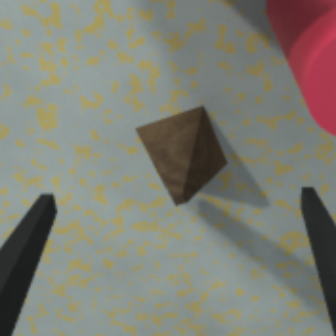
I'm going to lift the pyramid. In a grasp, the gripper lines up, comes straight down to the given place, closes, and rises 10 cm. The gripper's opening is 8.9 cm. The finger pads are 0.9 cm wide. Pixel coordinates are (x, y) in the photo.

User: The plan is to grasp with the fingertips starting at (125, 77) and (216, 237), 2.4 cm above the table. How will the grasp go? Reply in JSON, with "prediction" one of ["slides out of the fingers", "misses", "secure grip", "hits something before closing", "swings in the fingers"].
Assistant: {"prediction": "secure grip"}
